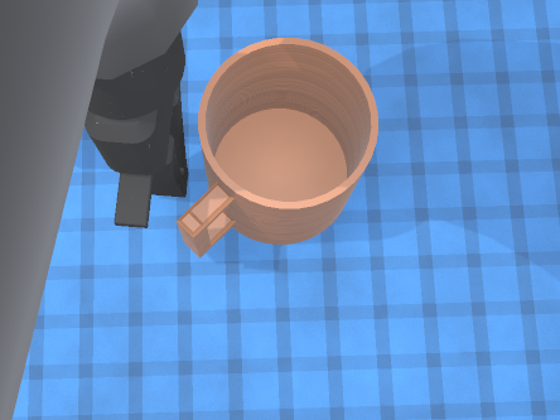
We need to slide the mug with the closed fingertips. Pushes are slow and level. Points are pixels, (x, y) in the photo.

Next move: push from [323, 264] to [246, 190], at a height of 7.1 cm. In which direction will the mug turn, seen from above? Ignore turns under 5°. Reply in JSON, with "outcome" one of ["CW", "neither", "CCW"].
{"outcome": "CW"}
